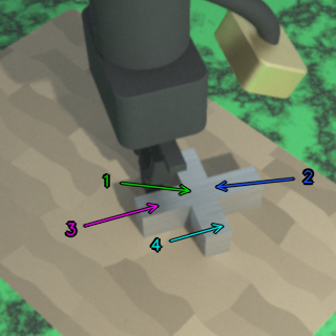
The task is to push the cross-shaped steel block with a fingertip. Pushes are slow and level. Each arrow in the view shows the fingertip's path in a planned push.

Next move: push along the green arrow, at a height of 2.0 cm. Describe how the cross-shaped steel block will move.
It slides along with almost no turn.

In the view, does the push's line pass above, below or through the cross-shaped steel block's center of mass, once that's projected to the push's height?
Through it

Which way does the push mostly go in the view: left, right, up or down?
right

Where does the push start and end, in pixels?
From (121, 183) to (188, 190)
